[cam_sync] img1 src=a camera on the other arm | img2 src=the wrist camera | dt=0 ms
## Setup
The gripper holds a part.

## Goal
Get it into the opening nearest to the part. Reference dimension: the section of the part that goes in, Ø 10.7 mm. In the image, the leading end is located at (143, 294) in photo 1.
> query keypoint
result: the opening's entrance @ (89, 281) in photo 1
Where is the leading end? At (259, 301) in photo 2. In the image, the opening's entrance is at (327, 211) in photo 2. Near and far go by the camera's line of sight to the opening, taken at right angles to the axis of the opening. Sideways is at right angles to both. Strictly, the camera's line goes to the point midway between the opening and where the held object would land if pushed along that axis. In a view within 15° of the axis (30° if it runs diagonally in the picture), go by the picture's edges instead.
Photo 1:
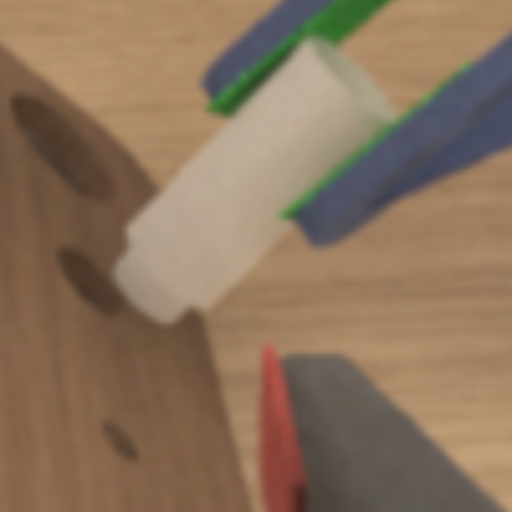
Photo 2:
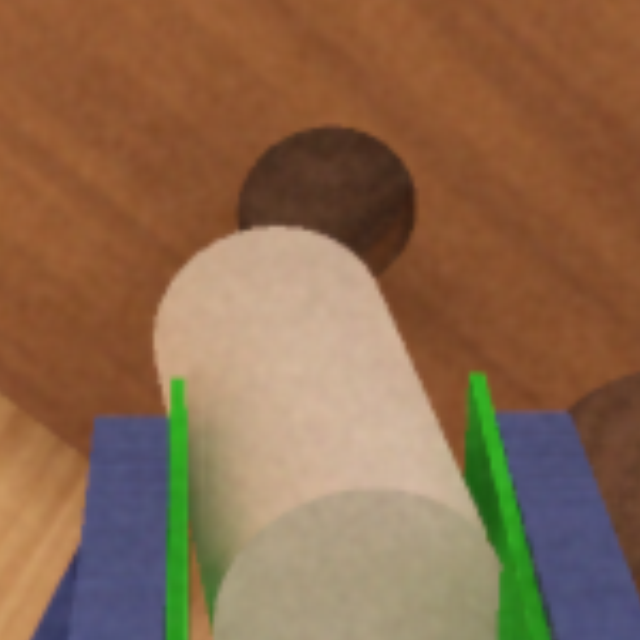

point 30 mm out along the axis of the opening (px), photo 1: (253, 131)
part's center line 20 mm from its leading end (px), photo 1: (245, 190)
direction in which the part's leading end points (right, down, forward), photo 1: [-0.65, 0.65, 0.40]
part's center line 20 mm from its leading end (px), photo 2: (303, 438)
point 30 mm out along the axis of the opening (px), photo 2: (380, 421)
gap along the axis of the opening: 3.1 mm
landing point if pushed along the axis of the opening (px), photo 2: (256, 282)
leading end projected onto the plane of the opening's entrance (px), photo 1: (126, 309)
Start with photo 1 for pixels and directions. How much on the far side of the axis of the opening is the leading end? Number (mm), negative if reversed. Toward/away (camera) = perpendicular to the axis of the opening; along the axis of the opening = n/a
3.5
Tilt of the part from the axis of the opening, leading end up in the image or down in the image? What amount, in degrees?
3° down
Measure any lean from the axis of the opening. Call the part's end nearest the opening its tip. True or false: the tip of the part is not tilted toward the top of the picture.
True
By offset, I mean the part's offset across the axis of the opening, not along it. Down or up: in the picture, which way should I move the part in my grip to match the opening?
up
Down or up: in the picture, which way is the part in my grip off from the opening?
down
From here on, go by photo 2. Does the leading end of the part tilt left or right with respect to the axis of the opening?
left
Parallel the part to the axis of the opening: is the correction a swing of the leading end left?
no
